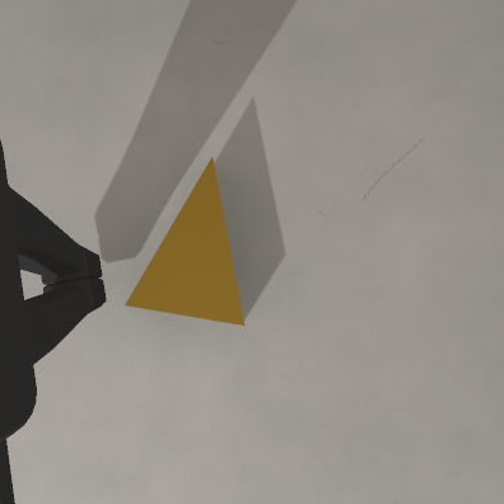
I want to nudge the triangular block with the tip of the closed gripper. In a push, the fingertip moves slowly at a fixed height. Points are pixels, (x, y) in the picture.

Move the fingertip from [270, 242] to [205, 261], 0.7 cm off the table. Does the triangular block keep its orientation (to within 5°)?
Yes

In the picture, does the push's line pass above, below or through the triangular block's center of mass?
Through it

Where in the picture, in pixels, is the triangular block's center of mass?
[195, 262]

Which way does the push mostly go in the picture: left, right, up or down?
left
